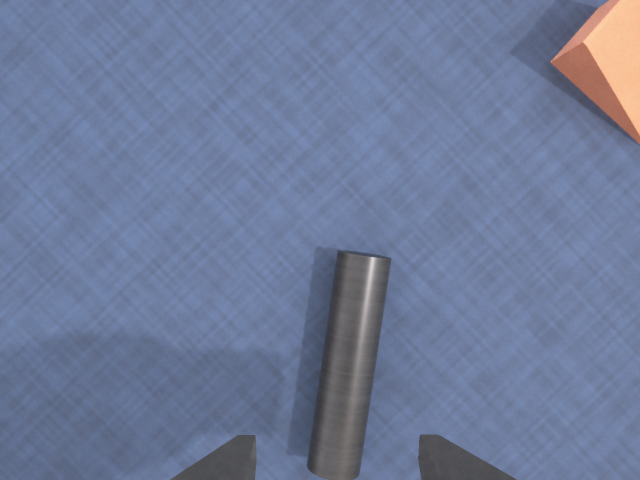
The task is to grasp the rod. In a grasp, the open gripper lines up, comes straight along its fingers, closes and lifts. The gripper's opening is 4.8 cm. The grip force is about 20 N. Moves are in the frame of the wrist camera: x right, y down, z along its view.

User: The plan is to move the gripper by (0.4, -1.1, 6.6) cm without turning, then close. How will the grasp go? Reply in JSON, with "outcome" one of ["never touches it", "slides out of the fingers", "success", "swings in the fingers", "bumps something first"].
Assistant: {"outcome": "success"}
